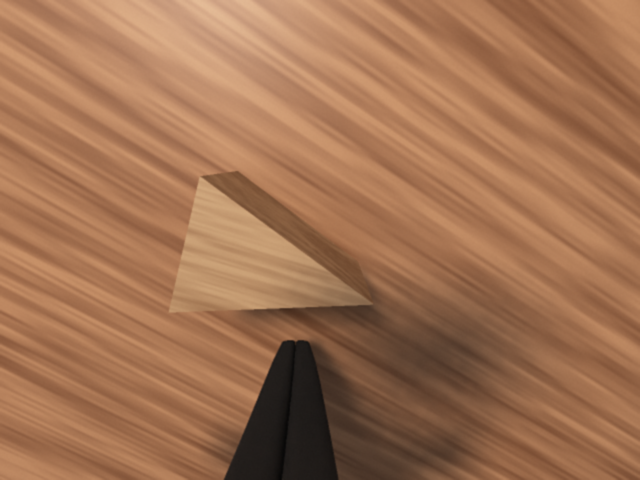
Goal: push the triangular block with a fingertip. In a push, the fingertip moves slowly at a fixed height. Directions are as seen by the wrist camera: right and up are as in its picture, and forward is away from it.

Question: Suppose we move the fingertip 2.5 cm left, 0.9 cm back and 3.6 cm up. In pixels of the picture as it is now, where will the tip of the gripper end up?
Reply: (229, 259)

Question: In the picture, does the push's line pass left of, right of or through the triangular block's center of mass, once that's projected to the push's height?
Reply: Left of it

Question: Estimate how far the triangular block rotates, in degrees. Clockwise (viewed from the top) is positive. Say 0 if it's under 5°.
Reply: 21

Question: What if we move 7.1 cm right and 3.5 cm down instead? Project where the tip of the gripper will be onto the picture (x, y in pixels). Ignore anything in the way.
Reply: (467, 428)

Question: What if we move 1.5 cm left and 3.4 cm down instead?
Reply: (258, 425)

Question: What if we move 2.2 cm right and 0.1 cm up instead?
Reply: (349, 341)
